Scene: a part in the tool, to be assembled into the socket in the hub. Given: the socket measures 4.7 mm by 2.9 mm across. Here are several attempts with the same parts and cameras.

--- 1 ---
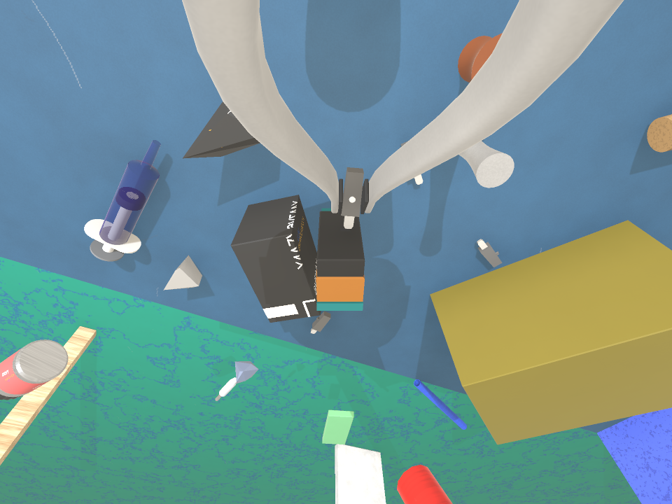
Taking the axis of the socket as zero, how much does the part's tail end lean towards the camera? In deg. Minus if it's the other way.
-0.8
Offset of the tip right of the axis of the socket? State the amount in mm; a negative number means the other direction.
1.3
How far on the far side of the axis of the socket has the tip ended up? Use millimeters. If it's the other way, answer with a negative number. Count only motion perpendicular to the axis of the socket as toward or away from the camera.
0.1
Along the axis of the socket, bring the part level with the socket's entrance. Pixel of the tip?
x=347, y=229
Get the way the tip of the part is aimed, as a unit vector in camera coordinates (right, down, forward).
[-0.08, 0.80, 0.59]

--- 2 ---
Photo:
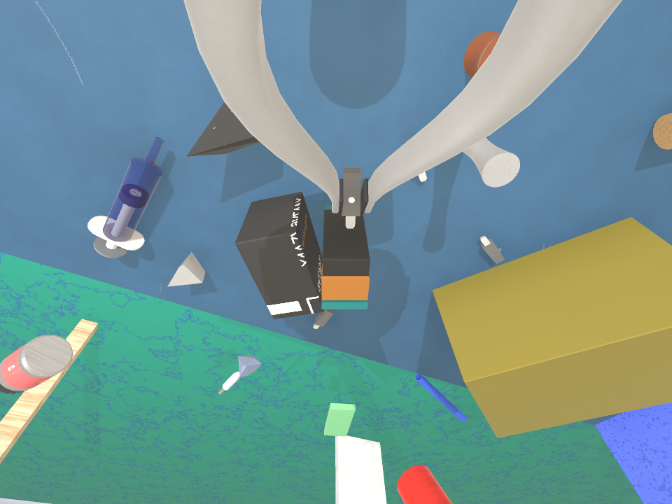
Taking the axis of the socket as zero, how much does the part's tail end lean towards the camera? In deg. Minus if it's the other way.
0.0
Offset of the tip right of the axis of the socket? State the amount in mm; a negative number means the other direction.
0.0
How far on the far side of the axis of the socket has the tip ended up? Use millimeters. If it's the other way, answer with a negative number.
0.0
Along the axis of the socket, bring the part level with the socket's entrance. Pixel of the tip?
x=350, y=228
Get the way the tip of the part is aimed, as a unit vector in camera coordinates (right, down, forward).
[0.00, 0.78, 0.62]

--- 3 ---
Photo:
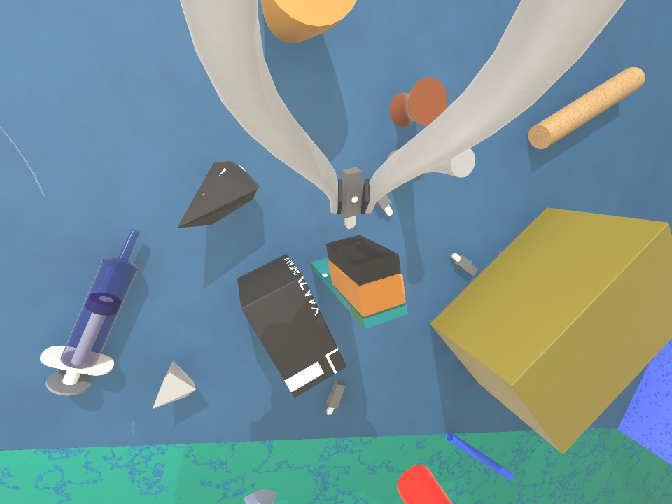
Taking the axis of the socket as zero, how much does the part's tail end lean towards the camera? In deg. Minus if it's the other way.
19.7
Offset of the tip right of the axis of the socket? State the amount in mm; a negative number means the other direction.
-4.2
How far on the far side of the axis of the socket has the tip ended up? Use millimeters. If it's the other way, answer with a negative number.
-2.5
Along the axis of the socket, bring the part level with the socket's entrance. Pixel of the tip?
x=353, y=248
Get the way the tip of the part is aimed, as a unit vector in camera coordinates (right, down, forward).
[0.00, 0.78, 0.62]
